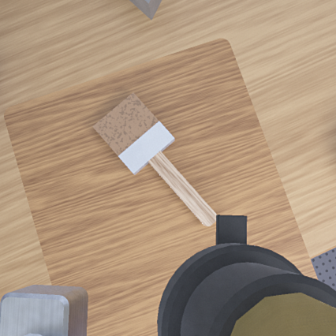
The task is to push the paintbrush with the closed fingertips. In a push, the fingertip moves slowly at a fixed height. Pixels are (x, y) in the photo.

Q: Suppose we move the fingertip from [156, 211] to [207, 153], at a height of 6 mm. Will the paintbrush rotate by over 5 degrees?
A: Yes
